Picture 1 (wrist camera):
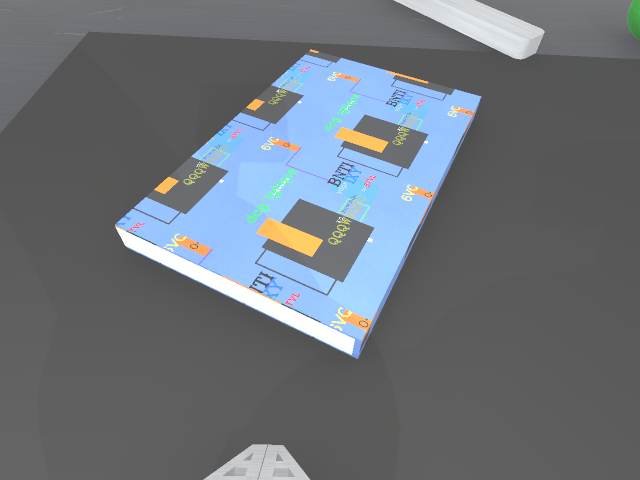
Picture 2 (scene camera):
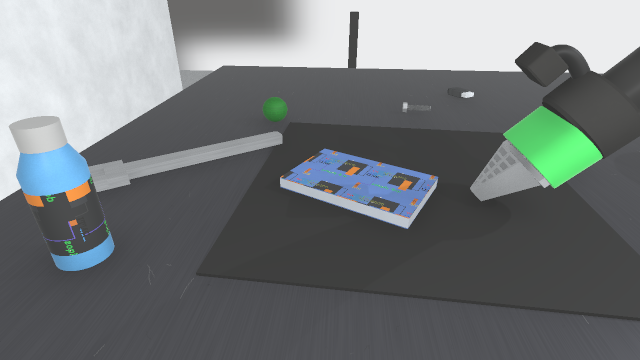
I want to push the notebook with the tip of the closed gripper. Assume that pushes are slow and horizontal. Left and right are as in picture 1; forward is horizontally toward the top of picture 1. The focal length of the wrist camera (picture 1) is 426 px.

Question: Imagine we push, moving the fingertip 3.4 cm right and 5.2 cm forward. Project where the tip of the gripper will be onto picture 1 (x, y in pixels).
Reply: [383, 297]

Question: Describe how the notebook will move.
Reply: It slides, and turns counterclockwise by about 10° (seen from above).

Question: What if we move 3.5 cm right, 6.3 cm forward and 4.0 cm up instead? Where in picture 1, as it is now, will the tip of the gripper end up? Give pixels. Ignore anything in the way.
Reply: [405, 181]

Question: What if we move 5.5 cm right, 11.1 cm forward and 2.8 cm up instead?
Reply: [435, 118]

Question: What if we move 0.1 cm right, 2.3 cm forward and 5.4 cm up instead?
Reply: [263, 274]

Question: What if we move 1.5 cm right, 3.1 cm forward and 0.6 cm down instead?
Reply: [324, 367]
